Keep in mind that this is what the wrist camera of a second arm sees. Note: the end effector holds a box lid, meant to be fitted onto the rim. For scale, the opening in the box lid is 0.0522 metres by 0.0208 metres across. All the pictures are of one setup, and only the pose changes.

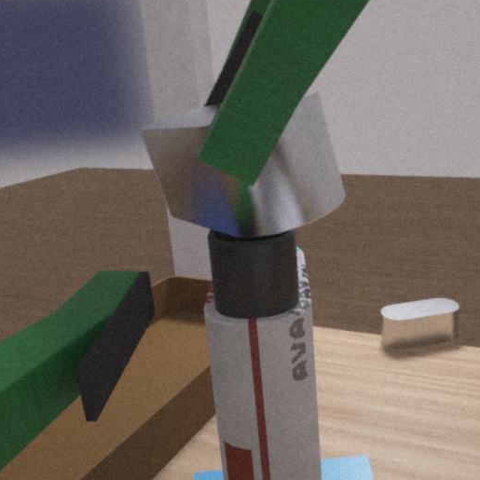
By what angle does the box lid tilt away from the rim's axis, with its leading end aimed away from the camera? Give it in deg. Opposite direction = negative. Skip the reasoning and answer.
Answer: 1

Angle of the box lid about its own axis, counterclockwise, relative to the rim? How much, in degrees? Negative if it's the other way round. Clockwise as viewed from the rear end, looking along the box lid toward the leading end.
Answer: 30

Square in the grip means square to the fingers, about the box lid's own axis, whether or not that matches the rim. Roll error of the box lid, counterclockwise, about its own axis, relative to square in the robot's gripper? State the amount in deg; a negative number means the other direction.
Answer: 23

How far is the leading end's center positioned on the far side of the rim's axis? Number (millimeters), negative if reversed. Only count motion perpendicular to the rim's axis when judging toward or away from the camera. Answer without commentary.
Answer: -8.5
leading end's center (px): (250, 205)

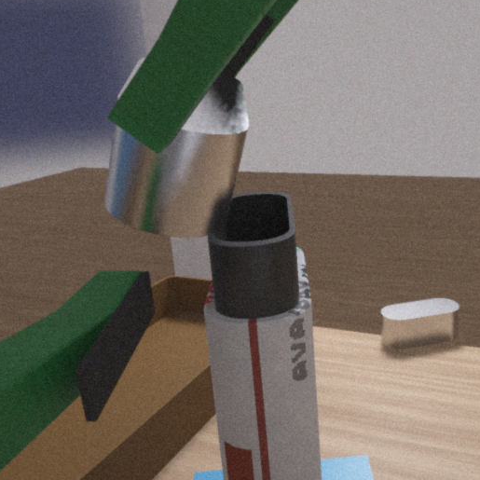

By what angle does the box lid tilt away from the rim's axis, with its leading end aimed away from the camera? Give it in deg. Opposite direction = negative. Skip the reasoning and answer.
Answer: 13

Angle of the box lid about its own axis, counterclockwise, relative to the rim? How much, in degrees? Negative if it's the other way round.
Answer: 6

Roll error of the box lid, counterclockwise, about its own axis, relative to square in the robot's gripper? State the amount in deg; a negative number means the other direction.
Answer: 7
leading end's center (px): (173, 179)

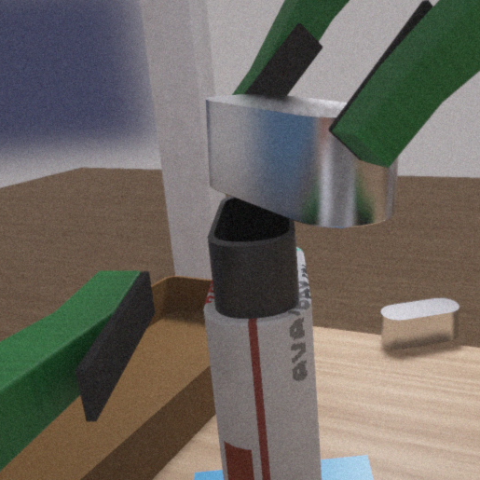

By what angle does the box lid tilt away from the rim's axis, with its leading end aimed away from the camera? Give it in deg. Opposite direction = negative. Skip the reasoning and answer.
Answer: 2

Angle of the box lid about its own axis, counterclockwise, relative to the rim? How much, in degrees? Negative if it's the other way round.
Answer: 35

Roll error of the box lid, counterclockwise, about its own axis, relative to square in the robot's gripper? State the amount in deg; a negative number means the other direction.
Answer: 13
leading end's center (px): (295, 196)

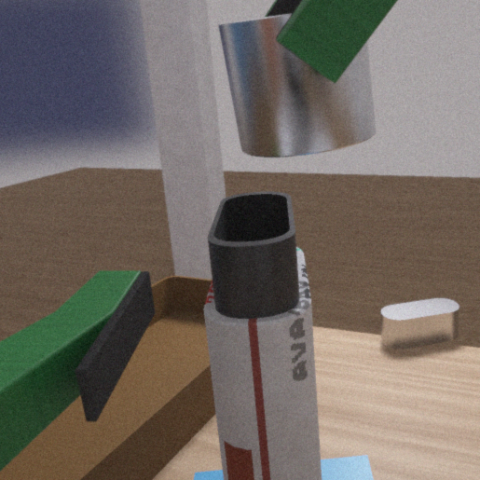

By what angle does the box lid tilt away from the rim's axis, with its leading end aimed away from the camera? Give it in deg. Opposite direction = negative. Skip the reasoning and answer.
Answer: 4

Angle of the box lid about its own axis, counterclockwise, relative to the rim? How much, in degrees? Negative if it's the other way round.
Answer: -2

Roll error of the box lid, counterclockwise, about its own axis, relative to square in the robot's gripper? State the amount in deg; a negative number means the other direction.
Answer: -6

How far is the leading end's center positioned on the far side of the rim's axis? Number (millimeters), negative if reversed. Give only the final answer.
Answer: -13.3
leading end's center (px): (306, 123)

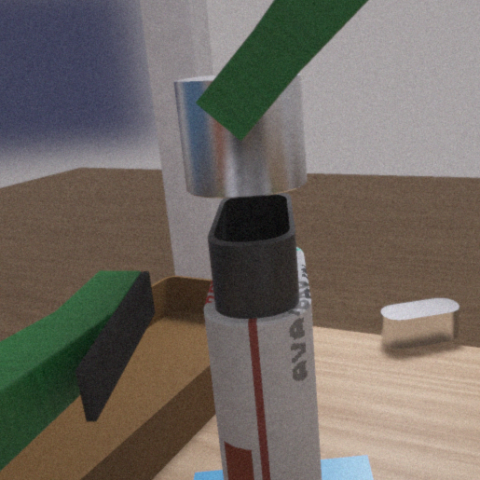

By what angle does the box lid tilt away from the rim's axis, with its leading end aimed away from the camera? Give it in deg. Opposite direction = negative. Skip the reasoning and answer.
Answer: 0

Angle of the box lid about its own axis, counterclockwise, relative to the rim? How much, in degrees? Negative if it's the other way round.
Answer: 0

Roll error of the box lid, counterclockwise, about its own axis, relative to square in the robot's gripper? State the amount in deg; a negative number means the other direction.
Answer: 0

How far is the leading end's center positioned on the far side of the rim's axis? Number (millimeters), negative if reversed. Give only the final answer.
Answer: 0.0
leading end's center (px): (250, 171)

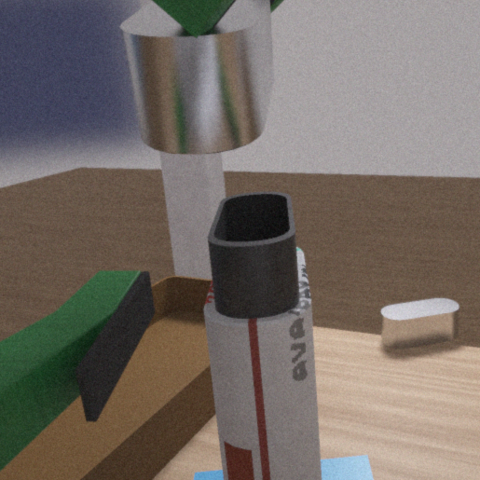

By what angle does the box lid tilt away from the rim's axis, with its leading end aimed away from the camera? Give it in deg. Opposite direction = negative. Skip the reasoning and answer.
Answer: 16

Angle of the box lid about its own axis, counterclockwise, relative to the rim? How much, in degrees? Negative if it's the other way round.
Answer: -5

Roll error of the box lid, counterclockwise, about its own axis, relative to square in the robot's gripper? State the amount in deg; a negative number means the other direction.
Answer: -5

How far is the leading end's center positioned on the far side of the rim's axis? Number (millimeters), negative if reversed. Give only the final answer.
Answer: 2.3
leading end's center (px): (215, 104)
